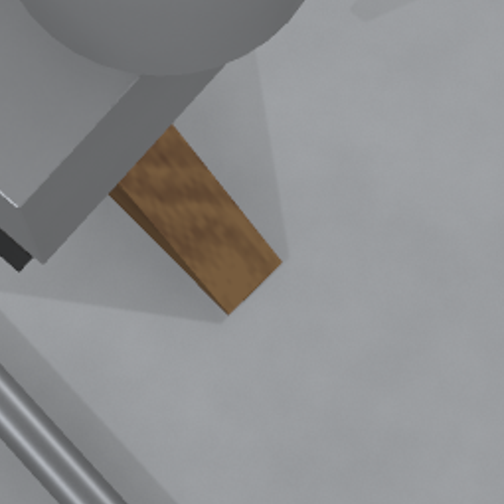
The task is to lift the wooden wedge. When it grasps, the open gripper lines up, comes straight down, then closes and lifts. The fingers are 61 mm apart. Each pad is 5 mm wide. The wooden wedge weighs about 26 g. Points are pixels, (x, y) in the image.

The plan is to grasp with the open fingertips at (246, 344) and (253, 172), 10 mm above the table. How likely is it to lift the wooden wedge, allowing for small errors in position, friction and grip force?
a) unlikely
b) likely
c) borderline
a
